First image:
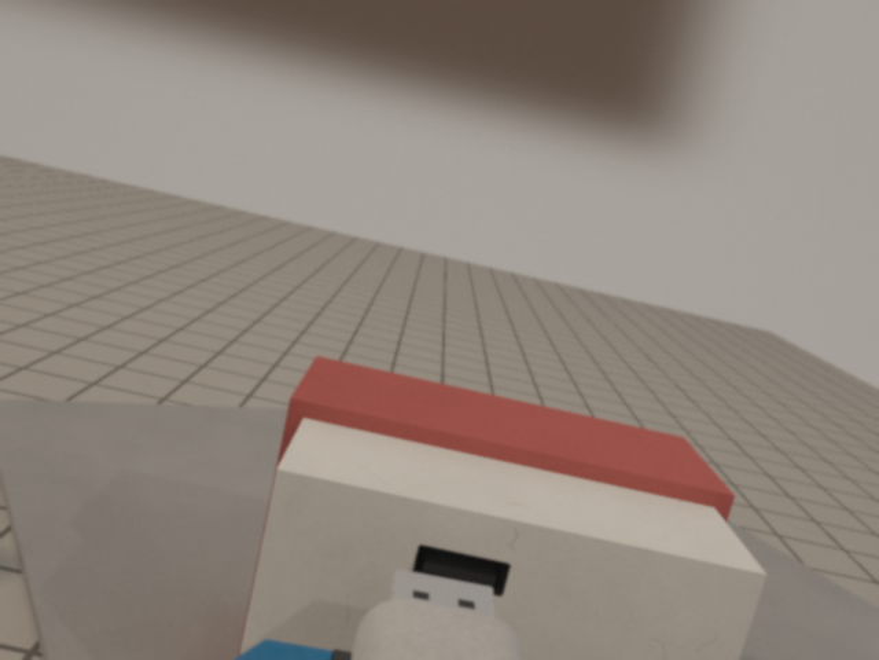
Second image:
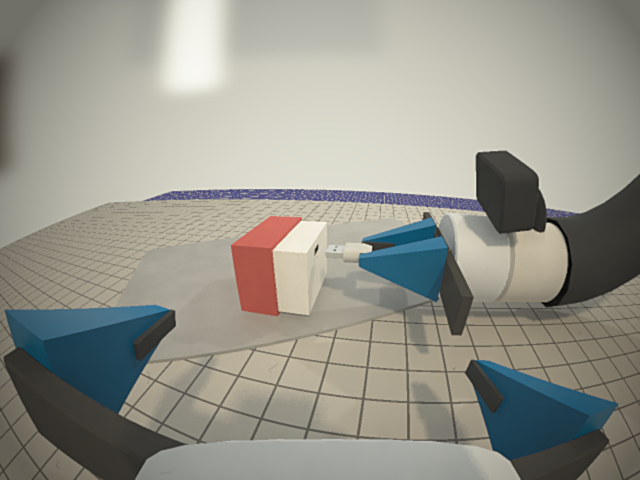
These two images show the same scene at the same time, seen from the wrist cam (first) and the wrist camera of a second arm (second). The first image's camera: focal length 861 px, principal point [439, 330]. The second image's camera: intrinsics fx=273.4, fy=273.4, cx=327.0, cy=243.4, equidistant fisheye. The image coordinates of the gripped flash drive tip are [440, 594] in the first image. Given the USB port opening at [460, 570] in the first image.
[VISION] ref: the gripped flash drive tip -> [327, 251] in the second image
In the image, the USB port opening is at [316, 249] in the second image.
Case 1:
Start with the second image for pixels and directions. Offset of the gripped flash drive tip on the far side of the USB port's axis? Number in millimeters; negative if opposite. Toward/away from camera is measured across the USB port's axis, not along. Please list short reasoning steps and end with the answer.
The second image: tip at [327, 251], USB port at [316, 249]
The first image: tip at [440, 594], USB port at [460, 570]
Let g be the gap along the axis, d the offset away from the second image's camera, and s the offset downward in the second image
s ≈ 0.6 mm
In the second image it looks 7.7 mm out along the axis: 0.98 g + 0.21 d = 7.7
In the first image it looks -2.6 mm across the axis (right is positive): 0.78 d - 0.63 s = -2.6
Solving: g = 8.5 mm, d = -2.8 mm
=> -2.8
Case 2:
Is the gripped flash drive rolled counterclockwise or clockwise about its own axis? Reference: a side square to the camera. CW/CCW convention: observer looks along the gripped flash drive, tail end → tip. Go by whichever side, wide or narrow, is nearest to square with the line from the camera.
Counterclockwise
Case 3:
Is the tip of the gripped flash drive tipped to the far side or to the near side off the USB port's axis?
Far side
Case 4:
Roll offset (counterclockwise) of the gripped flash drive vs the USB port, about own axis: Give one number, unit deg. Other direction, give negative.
+2
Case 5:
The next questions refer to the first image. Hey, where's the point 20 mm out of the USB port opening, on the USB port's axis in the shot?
[465, 657]
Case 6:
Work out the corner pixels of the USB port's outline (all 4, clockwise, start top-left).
[418, 543], [511, 563], [502, 597], [410, 577]
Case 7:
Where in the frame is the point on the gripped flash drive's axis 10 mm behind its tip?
[439, 637]
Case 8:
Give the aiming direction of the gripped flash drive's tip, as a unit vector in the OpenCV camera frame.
[0.02, -0.17, 0.99]
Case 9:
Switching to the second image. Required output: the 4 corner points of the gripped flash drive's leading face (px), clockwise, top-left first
[329, 244], [329, 250], [325, 257], [325, 251]
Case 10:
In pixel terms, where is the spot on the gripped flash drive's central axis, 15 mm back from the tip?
[349, 252]
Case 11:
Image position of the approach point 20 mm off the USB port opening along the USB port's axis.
[344, 251]
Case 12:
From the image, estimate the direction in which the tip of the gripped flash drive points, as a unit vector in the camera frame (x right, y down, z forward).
[-0.98, -0.05, 0.20]
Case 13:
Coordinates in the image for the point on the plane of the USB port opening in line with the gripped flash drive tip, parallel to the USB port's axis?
[315, 250]
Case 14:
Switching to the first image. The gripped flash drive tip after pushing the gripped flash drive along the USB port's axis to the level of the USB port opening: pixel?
[440, 562]
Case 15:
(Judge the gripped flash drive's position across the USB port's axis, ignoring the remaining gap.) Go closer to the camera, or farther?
Farther.
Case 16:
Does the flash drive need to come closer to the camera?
No.
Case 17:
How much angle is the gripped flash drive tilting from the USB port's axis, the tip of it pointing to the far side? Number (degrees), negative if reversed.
+2
